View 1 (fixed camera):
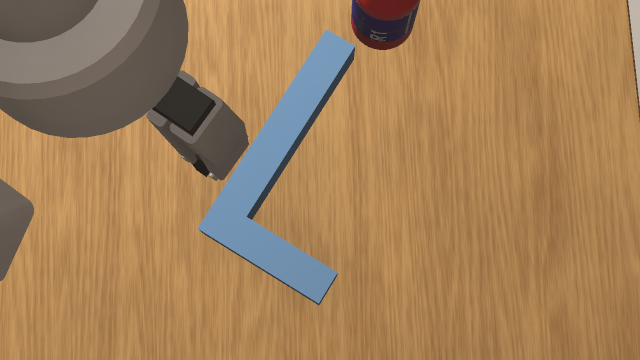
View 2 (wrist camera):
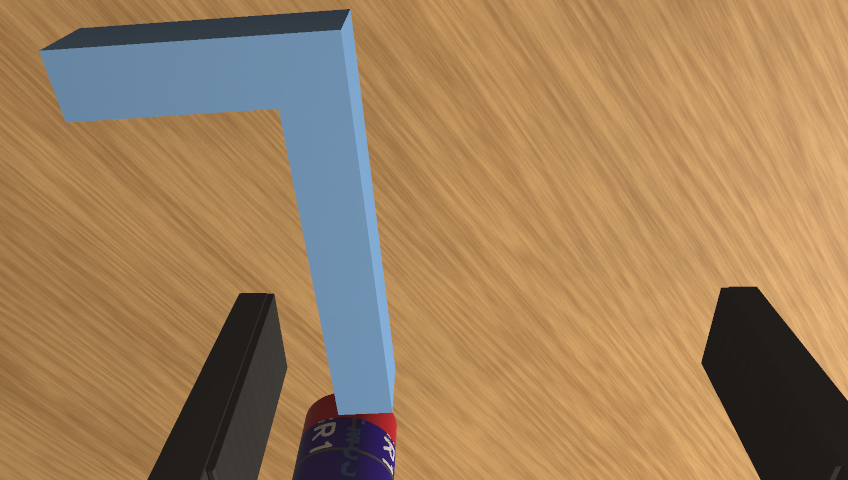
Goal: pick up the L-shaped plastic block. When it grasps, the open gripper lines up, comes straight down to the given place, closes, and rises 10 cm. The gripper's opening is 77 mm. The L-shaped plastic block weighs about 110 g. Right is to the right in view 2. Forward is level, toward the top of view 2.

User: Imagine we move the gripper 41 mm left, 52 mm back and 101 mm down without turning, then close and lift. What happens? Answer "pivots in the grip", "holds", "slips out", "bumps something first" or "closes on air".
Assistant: holds

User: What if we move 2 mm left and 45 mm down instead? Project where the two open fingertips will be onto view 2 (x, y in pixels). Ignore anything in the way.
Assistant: [311, 210] and [635, 205]

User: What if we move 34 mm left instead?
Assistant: [95, 330] and [520, 325]
